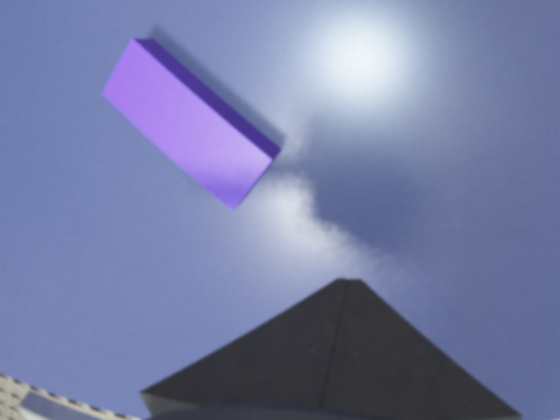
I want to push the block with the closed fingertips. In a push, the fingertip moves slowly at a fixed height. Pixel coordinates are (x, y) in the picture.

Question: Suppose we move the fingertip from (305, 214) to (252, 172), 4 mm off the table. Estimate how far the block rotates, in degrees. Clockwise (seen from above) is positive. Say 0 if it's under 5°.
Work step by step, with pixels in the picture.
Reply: In the picture, it goes mostly left.
The center of mass is at (188, 120).
The push's line passes through the center of mass.
Pushing left, through the center of mass, slides it with almost no turn.
Answer: 0
